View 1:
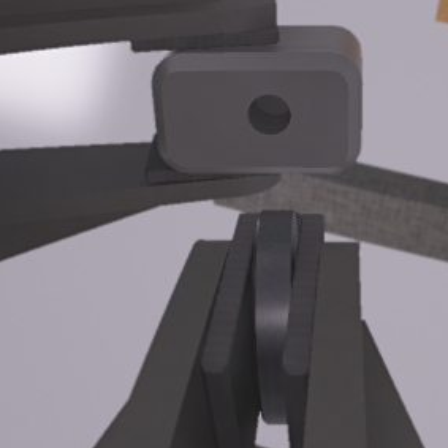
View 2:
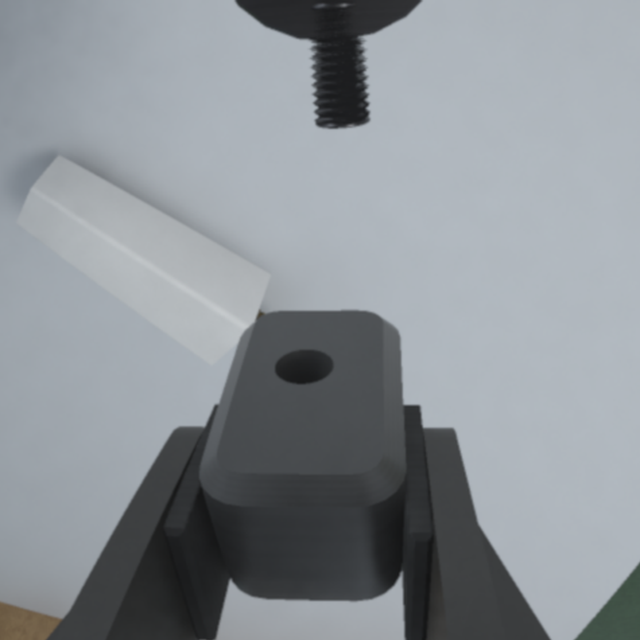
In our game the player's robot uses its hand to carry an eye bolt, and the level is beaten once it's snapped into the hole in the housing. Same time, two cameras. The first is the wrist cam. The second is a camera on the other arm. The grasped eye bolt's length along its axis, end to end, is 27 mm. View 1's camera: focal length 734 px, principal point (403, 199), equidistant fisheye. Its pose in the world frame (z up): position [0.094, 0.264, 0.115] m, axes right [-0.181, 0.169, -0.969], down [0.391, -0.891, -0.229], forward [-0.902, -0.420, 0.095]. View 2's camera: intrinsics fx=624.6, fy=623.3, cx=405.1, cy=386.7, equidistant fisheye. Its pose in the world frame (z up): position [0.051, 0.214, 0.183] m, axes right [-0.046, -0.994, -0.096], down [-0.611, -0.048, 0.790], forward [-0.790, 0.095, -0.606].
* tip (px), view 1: (287, 229)
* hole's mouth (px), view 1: (269, 114)
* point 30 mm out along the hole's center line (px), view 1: (238, 228)
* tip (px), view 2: (342, 123)
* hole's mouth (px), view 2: (304, 366)
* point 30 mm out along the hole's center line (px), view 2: (285, 53)
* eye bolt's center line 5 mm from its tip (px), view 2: (339, 67)
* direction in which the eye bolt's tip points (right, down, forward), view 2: [0.03, 0.81, 0.59]
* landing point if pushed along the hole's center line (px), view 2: (347, 342)
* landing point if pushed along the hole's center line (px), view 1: (300, 143)
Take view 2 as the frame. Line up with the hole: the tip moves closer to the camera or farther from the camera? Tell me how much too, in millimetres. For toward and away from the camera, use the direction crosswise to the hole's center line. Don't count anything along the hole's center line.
3.7 mm closer
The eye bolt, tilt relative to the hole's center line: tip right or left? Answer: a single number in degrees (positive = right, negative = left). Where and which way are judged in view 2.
3
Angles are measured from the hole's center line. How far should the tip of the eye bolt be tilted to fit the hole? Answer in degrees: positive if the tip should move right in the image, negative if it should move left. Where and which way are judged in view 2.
-3°
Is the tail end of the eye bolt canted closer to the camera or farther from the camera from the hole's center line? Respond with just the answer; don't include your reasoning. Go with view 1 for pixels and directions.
closer
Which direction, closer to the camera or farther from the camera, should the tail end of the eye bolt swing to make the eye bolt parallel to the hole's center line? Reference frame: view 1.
farther
